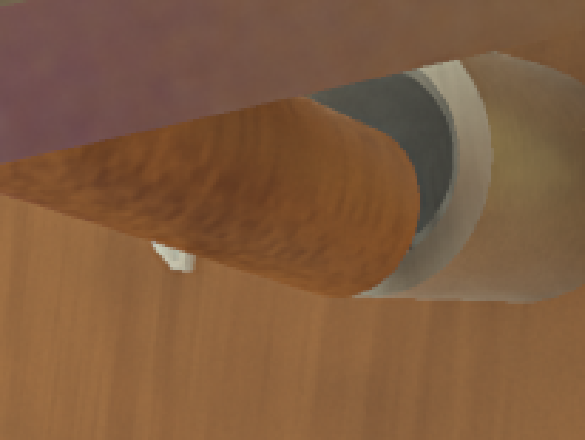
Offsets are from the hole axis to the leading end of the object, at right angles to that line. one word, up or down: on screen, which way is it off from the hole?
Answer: down
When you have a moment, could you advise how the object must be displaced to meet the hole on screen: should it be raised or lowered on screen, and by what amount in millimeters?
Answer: Raised, 8.9 mm
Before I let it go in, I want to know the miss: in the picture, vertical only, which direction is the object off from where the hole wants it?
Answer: Down
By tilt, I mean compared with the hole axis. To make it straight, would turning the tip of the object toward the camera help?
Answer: No
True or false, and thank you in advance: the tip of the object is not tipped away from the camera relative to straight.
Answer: True
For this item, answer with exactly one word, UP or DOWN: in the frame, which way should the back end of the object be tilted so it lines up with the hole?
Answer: DOWN
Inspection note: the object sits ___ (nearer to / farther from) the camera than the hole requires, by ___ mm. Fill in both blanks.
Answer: Nearer to, 2.2 mm
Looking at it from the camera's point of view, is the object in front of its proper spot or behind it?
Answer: front
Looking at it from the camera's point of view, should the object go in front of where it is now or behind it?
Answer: behind
